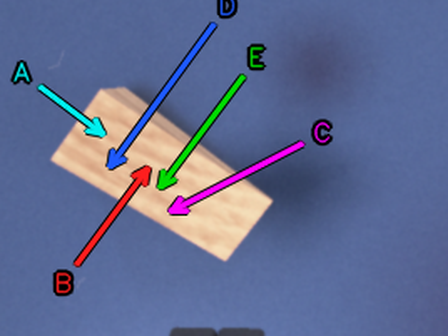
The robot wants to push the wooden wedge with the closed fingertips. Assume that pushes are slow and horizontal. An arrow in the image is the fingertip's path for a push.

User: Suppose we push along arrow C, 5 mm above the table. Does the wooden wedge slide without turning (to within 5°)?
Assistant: No
